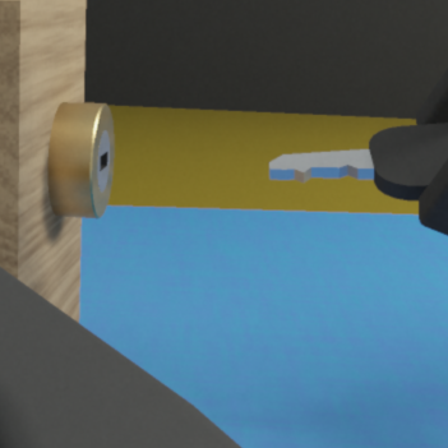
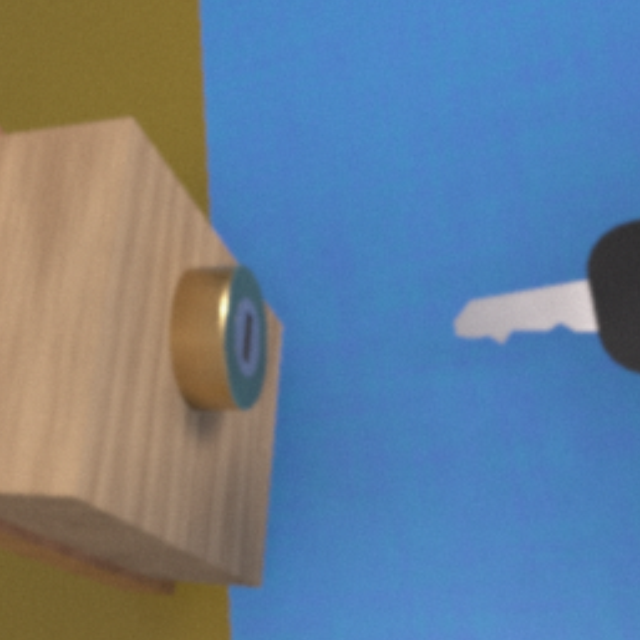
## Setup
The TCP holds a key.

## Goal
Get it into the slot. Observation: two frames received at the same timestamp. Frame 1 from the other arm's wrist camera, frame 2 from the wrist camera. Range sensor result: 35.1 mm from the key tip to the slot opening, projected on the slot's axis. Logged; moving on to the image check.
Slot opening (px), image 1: x=103, y=161
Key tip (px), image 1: x=269, y=170
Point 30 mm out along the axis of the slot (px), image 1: x=244, y=167
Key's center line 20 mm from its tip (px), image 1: x=371, y=164
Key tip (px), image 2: x=456, y=328
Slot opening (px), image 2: x=247, y=337
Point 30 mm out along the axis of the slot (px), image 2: x=423, y=332
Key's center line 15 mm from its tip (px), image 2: x=557, y=312
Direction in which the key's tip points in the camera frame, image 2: [-0.86, 0.17, 0.47]
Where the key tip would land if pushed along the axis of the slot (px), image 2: x=248, y=334
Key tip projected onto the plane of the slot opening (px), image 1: x=104, y=163
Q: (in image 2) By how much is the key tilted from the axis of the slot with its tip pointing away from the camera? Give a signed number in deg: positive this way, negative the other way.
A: +3
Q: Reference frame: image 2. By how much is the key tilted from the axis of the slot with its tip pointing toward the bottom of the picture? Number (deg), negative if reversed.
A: +8
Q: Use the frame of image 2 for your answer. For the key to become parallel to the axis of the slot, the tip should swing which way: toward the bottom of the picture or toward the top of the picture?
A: Up
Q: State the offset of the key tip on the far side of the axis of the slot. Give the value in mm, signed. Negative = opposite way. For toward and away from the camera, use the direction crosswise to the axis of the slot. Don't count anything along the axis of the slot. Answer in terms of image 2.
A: +0.9
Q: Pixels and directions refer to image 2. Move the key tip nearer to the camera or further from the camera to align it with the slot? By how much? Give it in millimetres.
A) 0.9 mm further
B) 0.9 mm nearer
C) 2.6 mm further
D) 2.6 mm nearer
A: B
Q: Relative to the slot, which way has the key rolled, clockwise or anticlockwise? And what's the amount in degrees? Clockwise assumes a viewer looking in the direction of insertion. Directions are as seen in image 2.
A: 23 degrees anticlockwise
